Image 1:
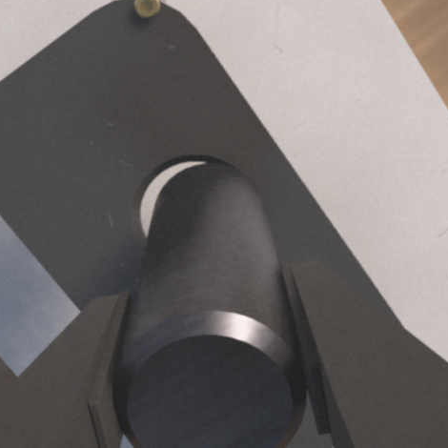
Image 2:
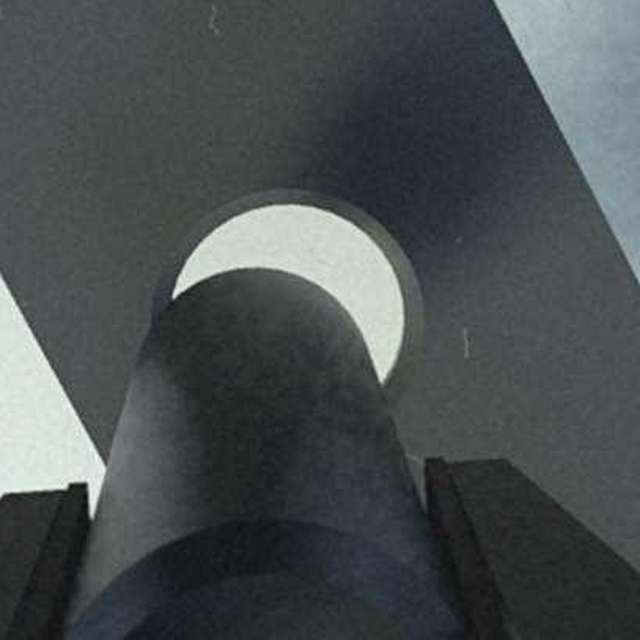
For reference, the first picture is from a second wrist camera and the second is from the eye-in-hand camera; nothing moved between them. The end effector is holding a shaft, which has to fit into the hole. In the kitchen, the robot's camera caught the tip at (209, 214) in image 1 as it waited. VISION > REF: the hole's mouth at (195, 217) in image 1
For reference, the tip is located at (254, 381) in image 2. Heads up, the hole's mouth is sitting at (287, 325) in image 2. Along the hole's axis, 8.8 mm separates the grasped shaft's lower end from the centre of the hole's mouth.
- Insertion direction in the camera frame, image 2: [-0.03, -0.06, 1.00]
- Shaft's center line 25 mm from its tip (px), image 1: (209, 262)
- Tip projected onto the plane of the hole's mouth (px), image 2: (254, 355)
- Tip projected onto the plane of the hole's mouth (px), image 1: (209, 202)
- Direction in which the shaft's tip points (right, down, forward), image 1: [0.00, -0.30, 0.95]
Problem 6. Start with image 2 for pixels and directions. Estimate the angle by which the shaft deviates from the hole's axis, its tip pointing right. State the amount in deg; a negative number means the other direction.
-1
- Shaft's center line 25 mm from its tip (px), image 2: (256, 468)
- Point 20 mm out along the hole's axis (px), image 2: (290, 384)
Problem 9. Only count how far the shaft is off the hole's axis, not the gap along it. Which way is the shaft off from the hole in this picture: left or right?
left
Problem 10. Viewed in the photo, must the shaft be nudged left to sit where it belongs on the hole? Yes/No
No
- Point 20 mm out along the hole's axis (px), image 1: (195, 250)
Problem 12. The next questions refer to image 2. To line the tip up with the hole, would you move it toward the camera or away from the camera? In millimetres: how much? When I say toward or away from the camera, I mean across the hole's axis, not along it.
Toward, 3 mm
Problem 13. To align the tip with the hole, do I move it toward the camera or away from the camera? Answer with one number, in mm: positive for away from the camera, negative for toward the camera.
-3
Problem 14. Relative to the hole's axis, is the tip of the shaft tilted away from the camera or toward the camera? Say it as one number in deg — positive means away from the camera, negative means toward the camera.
+1
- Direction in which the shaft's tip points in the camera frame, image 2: [-0.05, -0.04, 1.00]
